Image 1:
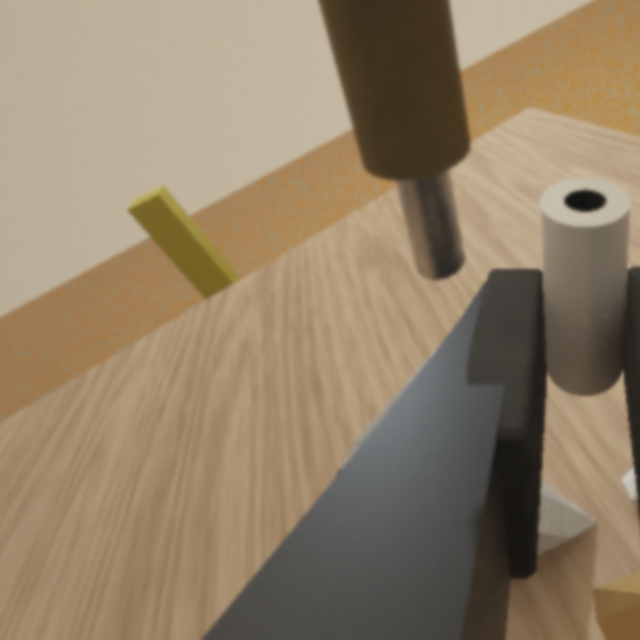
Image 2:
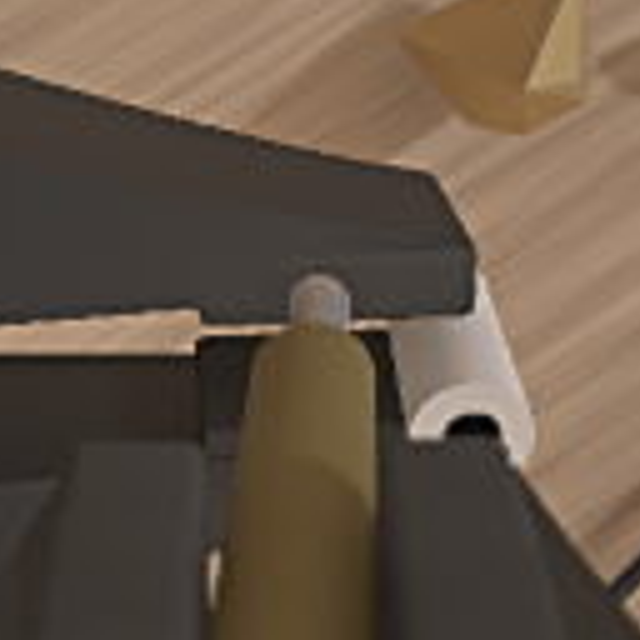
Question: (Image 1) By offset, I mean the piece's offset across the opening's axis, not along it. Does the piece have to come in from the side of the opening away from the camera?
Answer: No

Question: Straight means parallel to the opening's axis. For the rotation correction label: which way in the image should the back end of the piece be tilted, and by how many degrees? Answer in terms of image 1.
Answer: Right, 2°

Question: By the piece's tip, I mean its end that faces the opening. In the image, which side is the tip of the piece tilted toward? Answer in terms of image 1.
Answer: Right

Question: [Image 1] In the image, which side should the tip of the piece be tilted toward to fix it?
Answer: Left

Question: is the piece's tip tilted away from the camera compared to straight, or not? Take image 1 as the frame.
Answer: yes

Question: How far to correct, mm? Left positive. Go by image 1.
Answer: -13.9 mm

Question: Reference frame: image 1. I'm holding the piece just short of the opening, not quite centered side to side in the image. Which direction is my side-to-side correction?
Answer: Rightward.

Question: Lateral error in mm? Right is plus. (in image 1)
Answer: -13.9 mm
